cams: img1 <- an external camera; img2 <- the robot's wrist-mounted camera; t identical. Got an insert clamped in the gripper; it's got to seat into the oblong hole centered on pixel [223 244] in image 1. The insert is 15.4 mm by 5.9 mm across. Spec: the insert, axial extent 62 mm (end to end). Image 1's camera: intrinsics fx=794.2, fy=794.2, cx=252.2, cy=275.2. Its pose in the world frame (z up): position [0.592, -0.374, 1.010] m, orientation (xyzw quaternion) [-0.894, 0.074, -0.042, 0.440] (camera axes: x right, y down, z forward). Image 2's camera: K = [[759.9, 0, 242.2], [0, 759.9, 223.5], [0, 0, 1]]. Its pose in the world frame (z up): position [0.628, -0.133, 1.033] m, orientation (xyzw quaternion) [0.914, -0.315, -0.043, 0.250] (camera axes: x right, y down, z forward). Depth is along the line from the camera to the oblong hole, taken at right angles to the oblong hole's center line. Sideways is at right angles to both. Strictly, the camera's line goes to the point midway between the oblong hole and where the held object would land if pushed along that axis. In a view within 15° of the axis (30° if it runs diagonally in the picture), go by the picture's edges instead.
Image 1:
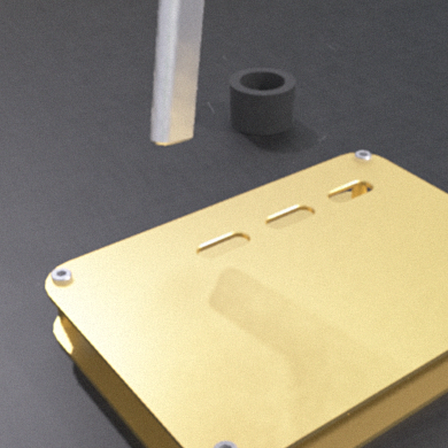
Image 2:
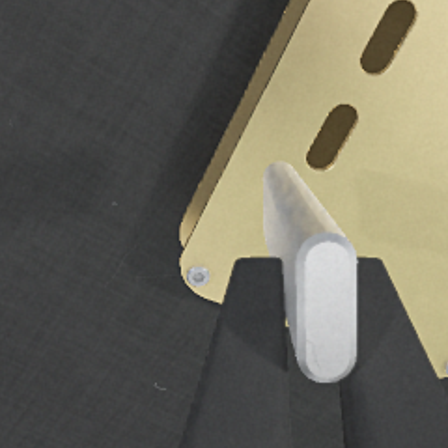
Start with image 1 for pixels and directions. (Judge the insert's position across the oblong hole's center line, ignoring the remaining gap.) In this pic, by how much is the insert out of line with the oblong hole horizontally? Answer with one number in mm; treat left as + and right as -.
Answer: +12.6 mm

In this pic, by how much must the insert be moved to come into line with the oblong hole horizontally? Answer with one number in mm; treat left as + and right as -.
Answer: -12.6 mm

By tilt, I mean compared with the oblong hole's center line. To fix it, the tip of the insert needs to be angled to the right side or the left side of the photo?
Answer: It needs to be angled to the right side.

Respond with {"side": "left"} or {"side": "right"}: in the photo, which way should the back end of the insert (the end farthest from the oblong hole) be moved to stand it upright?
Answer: {"side": "left"}

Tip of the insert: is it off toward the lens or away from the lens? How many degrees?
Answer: Toward the lens, 17°

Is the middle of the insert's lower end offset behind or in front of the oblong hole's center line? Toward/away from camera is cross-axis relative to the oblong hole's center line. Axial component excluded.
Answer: behind

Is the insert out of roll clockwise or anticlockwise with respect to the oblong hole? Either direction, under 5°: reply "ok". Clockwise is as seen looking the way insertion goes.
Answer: anticlockwise

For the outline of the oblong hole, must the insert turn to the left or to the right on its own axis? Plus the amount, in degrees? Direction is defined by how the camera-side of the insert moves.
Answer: left, 26°

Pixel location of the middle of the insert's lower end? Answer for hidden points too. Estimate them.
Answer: (171, 140)

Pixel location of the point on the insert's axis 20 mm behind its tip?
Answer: (177, 60)

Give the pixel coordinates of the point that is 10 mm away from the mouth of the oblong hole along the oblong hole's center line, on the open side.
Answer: (223, 213)

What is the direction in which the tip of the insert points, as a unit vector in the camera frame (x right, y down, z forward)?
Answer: [-0.11, 0.93, 0.34]

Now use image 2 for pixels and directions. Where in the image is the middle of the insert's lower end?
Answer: (279, 204)

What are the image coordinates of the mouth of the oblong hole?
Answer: (332, 138)

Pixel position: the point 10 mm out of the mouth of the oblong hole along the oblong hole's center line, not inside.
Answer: (341, 158)

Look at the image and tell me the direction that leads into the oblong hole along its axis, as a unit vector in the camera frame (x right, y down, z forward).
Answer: [-0.08, -0.48, 0.87]

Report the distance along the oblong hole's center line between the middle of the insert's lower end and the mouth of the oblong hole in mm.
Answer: 27.8 mm

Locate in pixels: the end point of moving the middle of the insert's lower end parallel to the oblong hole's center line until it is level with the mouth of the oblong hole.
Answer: (263, 142)

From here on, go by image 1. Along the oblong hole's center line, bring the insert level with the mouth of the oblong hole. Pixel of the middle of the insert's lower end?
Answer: (176, 231)
